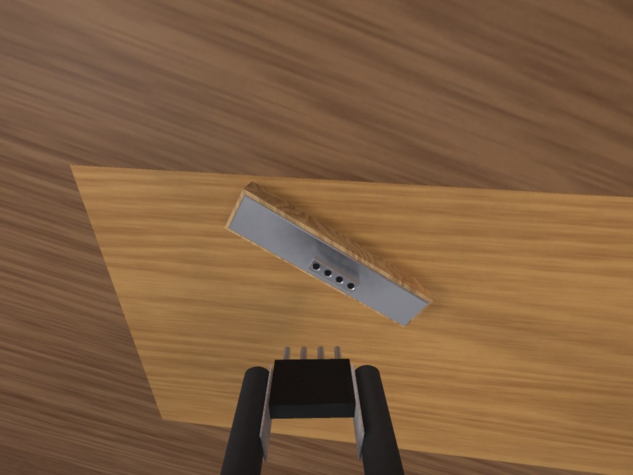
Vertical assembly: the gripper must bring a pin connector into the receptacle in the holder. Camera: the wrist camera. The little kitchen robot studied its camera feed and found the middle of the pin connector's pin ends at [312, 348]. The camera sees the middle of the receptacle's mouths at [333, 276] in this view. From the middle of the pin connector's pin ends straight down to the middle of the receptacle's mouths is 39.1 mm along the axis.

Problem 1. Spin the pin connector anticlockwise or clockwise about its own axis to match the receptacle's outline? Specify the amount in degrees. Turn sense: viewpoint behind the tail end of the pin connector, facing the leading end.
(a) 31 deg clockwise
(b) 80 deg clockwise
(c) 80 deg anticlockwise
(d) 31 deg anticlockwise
a

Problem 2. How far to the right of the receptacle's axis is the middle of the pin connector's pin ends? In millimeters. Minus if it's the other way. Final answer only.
-7.4

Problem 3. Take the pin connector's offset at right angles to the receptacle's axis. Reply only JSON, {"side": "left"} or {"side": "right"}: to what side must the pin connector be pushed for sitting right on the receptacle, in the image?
{"side": "right"}

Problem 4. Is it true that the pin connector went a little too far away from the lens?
Yes

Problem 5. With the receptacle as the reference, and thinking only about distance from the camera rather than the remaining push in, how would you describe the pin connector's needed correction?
Closer to the camera

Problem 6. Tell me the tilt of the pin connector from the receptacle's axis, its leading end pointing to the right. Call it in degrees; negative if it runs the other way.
-6
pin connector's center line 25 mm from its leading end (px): [312, 400]
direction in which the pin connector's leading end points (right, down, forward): [-0.02, -0.46, 0.89]
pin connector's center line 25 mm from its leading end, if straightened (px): [305, 399]
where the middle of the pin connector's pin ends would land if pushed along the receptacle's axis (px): [319, 297]
